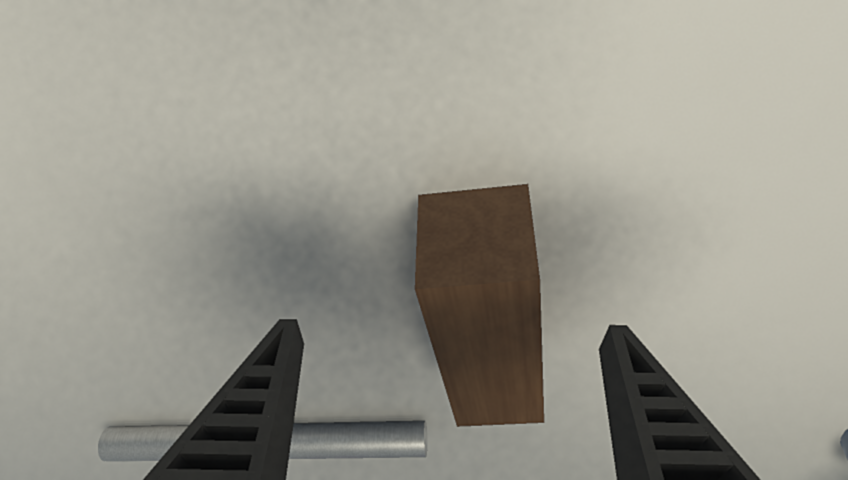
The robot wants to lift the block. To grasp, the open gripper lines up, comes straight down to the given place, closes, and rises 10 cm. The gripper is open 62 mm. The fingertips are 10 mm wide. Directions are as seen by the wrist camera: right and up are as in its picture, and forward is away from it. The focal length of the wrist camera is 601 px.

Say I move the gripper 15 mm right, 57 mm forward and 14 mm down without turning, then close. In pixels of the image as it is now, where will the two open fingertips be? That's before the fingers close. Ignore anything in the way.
(388, 349) and (596, 353)

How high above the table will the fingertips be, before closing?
27 mm

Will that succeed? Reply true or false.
true

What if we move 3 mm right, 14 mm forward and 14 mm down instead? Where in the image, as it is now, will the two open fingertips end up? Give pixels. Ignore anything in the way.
(327, 384) and (600, 389)

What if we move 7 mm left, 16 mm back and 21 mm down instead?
(241, 463) and (588, 470)
